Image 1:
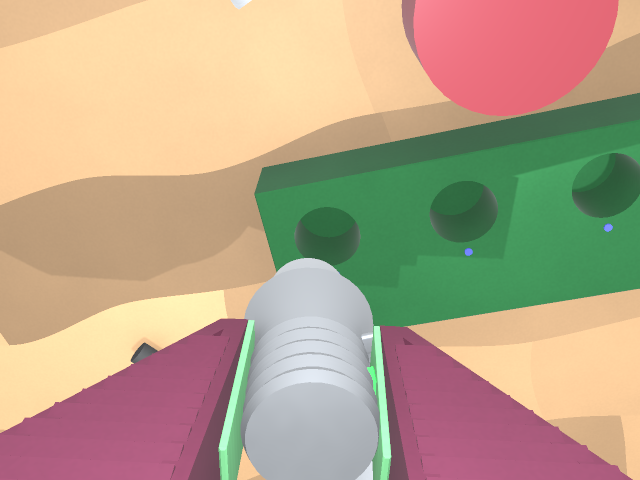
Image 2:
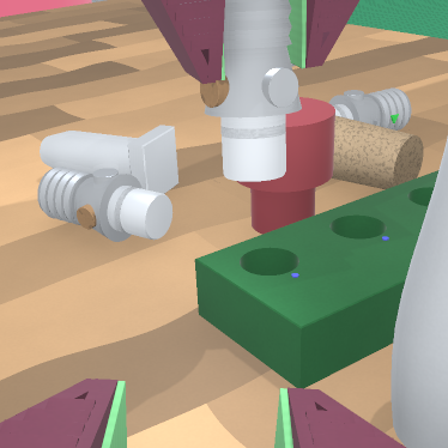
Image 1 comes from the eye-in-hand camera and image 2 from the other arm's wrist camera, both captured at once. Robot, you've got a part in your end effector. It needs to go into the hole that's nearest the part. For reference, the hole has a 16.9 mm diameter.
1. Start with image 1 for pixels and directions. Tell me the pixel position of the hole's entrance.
[327, 237]
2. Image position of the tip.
[307, 292]
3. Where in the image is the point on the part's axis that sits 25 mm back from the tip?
[309, 349]
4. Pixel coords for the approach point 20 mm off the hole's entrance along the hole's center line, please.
[326, 276]
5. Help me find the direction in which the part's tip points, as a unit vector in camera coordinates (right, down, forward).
[-0.03, -0.33, 0.94]
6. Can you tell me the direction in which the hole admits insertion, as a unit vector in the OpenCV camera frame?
[0.03, -0.45, 0.89]
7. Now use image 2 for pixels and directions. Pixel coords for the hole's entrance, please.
[269, 261]
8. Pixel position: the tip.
[254, 174]
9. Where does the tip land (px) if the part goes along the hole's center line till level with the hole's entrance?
[256, 264]
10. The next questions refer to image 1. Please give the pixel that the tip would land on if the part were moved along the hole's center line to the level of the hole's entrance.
[312, 236]
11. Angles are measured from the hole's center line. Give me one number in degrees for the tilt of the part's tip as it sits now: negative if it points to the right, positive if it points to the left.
+2.8°
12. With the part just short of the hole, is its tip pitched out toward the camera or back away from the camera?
Back away from the camera
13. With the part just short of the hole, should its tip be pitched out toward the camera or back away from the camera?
Out toward the camera
